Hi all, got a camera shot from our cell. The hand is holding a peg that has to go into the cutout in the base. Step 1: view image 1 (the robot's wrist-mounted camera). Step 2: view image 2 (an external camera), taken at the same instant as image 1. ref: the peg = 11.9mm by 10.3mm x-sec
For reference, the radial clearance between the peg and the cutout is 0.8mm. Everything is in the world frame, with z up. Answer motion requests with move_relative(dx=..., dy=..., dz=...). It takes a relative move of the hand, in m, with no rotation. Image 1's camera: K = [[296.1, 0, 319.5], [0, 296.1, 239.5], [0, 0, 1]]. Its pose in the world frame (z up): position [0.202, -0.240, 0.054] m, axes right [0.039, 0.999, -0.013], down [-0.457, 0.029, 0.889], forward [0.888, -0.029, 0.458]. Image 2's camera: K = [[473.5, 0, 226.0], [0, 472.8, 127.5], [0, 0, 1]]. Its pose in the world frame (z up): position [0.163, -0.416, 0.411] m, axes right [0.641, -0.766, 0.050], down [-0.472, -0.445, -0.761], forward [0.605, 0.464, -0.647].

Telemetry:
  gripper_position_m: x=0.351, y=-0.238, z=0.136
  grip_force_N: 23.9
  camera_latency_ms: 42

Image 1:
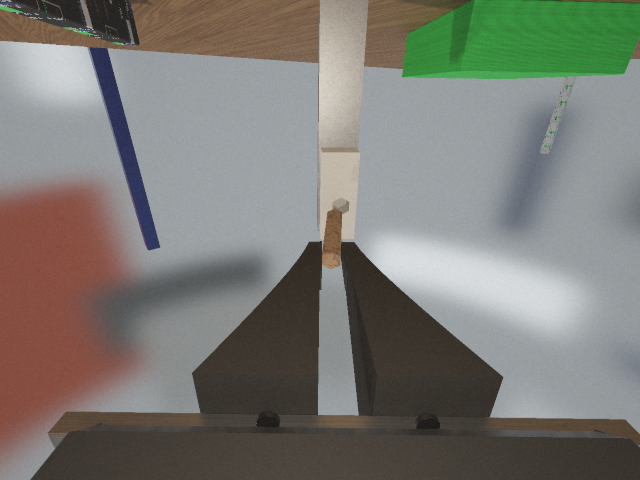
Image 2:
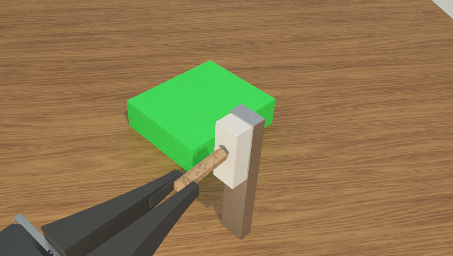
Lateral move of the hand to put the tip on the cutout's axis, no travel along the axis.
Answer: move_relative(dx=0.000, dy=0.005, dz=-0.004)
